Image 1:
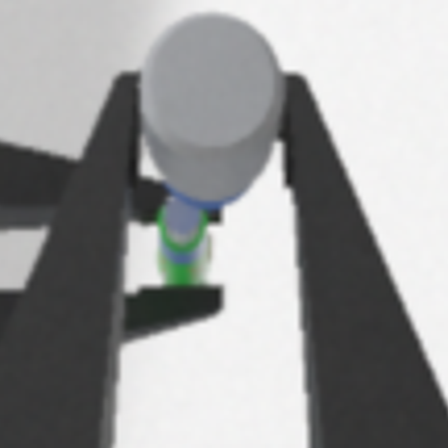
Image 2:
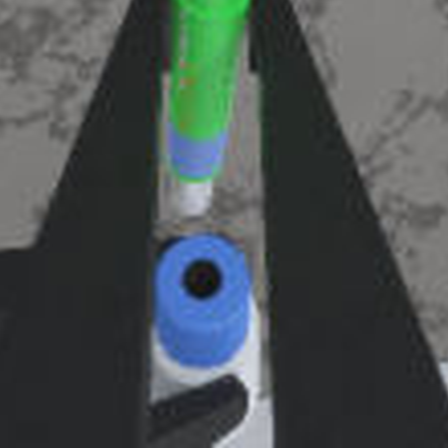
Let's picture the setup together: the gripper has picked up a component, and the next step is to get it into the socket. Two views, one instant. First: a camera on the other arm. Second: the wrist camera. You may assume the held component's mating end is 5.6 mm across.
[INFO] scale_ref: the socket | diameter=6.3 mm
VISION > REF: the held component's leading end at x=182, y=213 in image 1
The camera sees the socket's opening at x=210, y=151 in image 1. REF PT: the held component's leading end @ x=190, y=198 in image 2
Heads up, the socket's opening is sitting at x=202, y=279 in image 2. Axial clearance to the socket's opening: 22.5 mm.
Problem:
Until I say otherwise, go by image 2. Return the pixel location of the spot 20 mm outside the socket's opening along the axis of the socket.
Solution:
x=201, y=184
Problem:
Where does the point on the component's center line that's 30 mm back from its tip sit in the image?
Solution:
x=207, y=36
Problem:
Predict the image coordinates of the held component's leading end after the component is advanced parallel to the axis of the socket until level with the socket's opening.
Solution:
x=191, y=306
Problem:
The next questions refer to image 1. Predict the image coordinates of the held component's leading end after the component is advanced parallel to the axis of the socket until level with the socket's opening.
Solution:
x=180, y=164
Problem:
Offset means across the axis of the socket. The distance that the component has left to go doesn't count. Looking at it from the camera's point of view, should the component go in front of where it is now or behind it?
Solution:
behind
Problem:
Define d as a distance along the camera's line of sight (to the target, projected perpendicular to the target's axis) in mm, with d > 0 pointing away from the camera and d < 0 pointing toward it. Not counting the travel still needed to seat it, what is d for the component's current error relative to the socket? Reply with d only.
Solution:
-2
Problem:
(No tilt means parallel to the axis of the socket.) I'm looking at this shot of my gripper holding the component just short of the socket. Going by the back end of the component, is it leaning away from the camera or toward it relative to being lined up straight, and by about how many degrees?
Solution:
Away from the camera, 5°
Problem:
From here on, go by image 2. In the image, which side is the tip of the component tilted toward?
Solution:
Left
